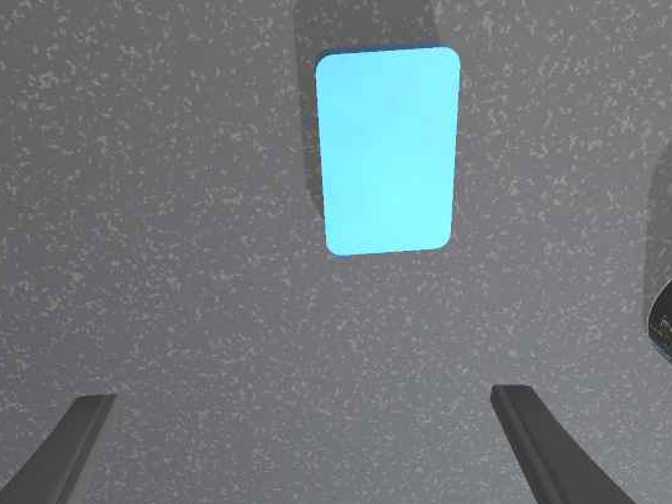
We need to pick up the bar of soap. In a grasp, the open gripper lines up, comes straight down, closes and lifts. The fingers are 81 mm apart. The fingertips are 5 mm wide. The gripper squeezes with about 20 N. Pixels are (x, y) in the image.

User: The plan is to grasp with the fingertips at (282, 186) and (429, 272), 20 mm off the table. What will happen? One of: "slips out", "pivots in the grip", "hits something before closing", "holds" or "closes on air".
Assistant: slips out
